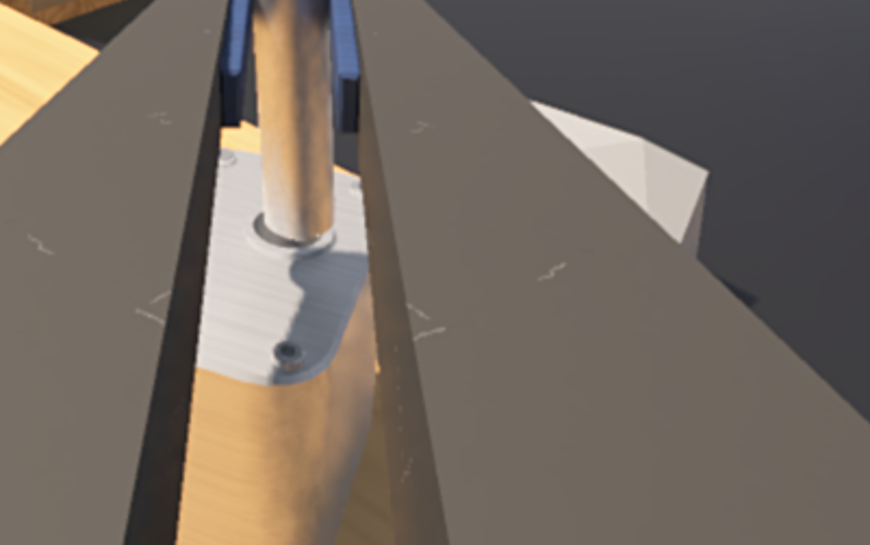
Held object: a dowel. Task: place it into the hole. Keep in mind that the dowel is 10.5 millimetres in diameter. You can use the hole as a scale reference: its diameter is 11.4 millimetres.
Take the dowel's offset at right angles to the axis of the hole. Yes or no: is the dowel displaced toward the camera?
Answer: Yes
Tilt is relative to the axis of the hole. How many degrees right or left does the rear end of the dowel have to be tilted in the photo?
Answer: 5° right.
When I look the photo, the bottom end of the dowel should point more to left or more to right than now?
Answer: left
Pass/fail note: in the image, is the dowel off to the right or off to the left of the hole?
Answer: Off to the right
